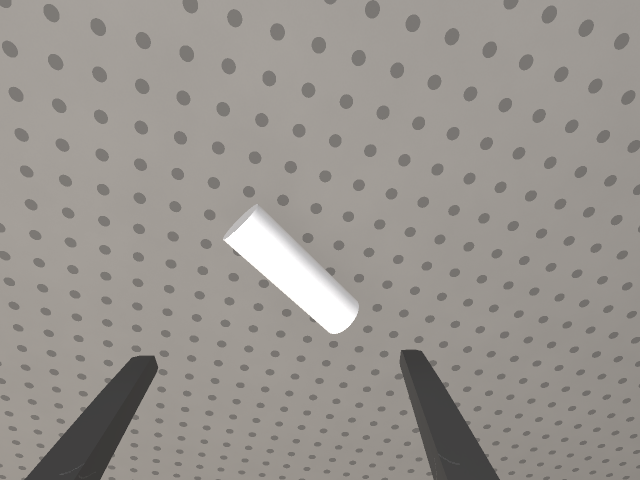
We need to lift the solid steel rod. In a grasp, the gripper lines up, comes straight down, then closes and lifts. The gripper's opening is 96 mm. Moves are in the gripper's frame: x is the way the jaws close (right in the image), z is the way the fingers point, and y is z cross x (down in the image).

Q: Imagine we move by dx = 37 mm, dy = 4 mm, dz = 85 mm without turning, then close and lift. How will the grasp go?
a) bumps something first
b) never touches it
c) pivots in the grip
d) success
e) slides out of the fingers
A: a

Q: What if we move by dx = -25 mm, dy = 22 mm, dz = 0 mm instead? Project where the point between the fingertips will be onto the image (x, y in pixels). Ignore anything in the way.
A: (222, 397)

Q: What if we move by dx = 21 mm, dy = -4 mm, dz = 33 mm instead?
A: (327, 297)

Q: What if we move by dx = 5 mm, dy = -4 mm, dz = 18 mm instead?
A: (292, 319)

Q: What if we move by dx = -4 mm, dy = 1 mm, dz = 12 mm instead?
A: (271, 339)

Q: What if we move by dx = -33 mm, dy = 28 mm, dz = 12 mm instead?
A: (215, 385)

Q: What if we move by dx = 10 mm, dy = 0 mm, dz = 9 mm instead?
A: (305, 341)

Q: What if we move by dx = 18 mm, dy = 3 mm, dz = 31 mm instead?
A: (323, 313)

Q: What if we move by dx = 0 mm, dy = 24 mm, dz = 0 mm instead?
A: (282, 400)
